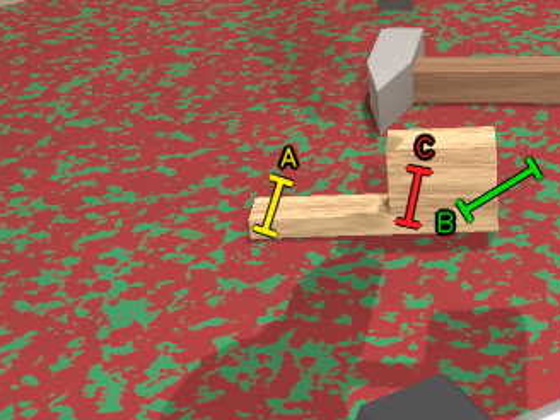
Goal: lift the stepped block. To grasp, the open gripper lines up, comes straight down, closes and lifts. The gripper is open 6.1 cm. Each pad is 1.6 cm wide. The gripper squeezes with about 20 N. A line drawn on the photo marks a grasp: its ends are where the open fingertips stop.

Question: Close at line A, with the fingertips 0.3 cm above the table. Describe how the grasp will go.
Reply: A finger hits the stepped block on the way in.
